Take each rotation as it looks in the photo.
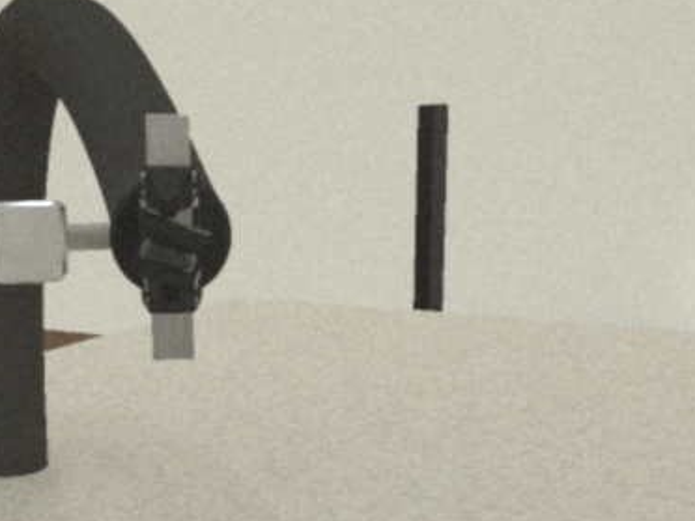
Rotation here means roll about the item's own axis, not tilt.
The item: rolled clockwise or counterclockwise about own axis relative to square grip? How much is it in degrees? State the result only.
clockwise, 19°

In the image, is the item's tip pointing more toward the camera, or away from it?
toward
